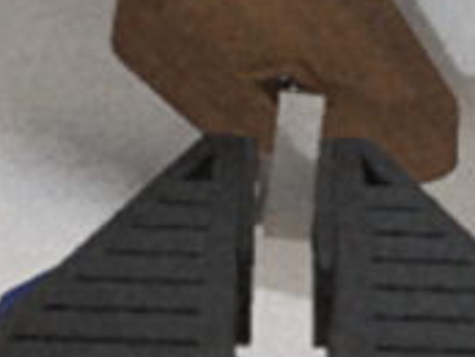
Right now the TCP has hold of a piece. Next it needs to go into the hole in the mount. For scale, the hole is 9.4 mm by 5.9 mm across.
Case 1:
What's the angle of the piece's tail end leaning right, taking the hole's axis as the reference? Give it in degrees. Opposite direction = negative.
-2
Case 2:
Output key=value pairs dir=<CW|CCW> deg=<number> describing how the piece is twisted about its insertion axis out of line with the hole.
dir=CW deg=26
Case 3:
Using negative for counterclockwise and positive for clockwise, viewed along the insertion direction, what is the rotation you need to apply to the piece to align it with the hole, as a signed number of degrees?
-26°
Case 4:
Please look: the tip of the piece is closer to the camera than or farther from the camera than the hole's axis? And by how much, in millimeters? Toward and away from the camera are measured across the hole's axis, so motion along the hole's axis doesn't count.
closer, 1.0 mm
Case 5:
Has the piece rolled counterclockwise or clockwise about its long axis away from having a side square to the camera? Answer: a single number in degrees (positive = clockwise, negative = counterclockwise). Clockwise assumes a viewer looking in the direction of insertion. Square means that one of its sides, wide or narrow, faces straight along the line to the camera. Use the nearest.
0
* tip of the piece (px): (301, 107)
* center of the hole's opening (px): (287, 93)
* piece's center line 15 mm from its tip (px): (288, 214)
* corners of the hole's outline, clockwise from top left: (252, 80), (293, 74), (321, 106), (281, 112)
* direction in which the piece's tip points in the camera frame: [0.12, -0.93, 0.35]
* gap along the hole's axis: 2.3 mm
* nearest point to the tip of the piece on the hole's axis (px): (286, 109)
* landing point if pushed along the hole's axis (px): (302, 91)
